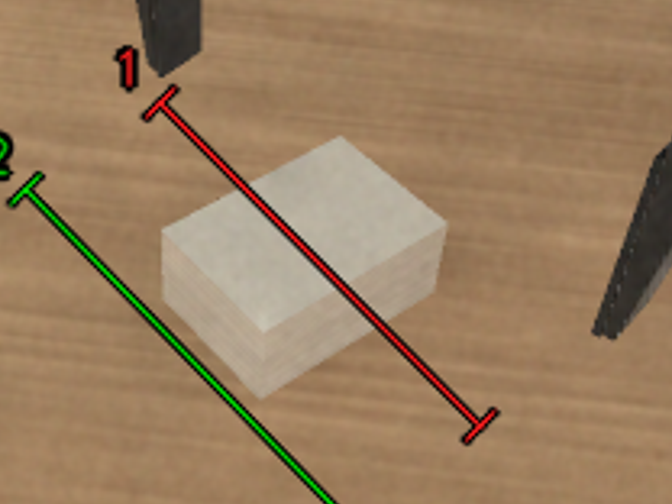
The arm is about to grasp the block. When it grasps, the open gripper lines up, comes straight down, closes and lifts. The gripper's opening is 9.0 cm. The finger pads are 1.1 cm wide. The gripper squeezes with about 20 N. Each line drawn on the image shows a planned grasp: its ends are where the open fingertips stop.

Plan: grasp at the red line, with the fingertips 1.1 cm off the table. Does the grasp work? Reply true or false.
true
